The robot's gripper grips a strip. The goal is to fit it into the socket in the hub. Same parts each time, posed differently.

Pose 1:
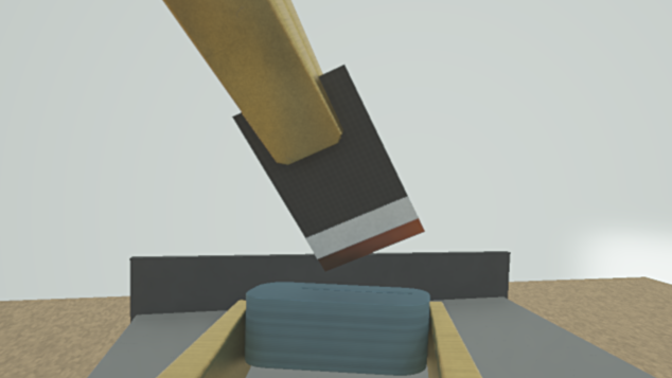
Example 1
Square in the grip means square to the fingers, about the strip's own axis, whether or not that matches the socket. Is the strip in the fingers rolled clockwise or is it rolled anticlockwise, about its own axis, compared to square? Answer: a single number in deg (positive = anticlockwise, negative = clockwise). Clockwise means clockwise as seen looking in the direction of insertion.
0

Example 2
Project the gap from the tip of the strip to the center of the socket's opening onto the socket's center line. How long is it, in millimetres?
10 mm

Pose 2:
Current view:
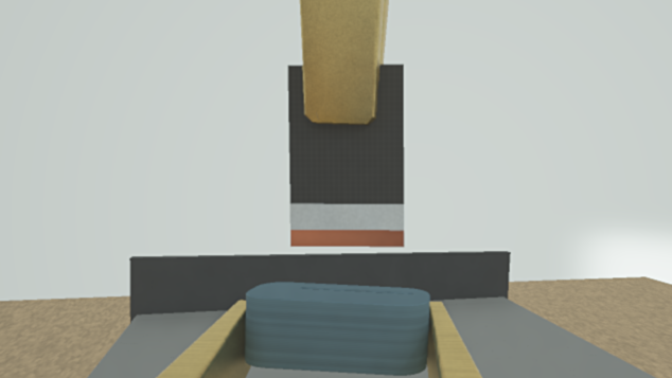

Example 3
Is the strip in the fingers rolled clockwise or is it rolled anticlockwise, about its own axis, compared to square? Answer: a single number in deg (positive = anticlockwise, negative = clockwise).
0

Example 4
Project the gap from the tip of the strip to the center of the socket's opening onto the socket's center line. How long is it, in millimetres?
12 mm

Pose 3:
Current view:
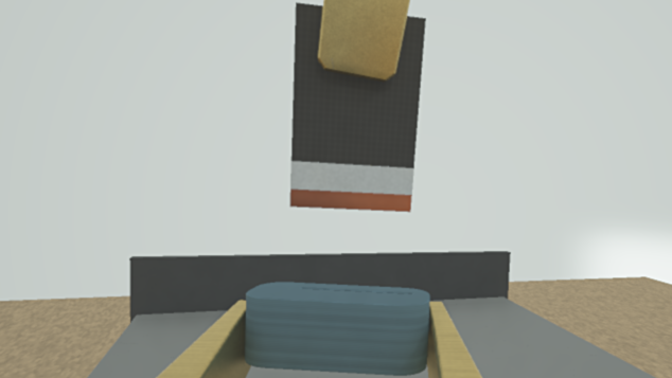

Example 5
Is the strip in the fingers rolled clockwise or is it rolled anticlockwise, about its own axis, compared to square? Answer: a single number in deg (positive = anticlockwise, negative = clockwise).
0

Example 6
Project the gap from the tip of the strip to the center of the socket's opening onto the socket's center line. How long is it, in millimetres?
21 mm

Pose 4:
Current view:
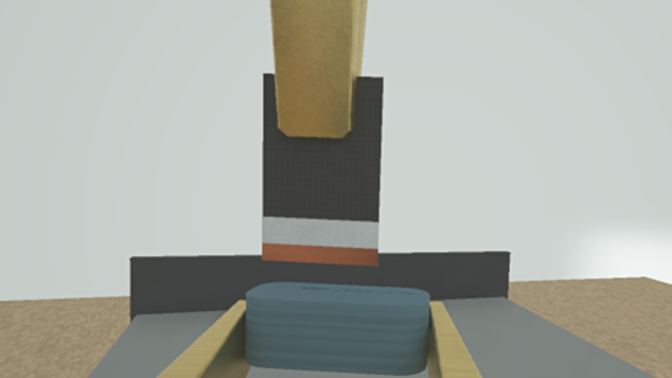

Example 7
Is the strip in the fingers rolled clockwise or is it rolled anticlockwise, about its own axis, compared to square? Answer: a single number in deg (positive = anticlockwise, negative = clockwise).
0

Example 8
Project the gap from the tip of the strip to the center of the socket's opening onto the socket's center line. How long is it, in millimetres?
8 mm

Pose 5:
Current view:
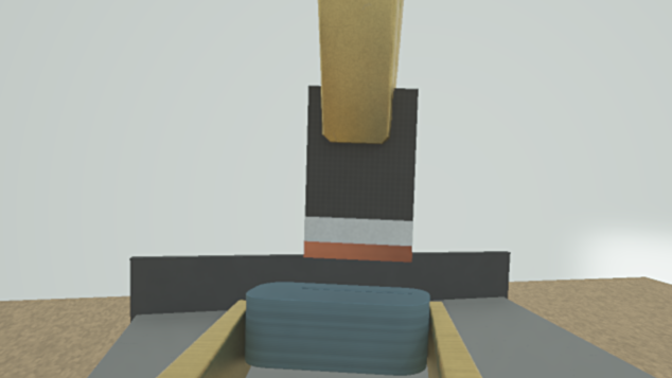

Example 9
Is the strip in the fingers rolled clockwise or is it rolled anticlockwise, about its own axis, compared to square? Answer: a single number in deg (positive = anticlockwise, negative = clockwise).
0

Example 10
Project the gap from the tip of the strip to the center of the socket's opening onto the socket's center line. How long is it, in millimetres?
8 mm

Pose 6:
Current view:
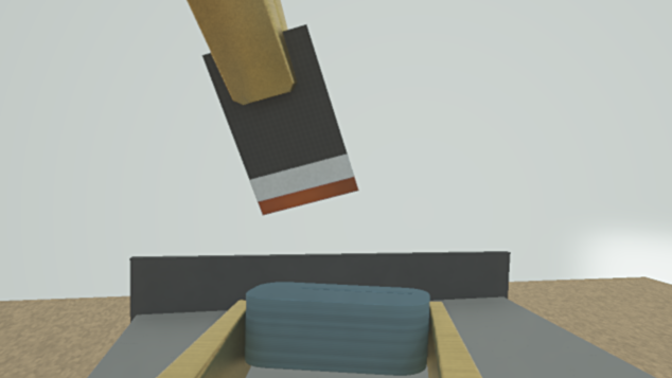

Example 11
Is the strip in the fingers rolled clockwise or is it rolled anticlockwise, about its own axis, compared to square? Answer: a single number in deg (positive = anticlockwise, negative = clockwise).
0

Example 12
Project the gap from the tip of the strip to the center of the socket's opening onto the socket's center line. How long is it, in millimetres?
21 mm

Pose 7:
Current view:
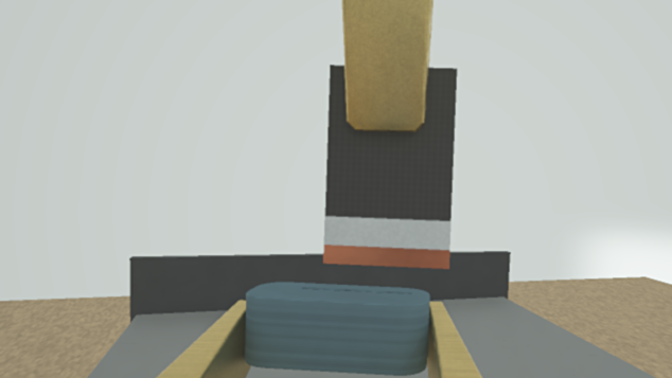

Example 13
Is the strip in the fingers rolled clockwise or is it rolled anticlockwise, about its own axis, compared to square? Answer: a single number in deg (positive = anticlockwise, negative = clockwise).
0

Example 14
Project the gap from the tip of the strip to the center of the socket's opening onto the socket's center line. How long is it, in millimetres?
9 mm

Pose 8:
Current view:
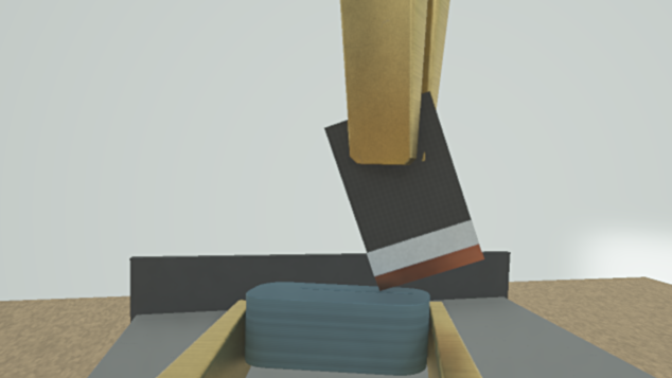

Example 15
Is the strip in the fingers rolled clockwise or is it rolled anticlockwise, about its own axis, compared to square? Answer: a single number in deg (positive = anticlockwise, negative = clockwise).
17

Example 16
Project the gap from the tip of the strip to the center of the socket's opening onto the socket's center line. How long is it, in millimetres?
5 mm
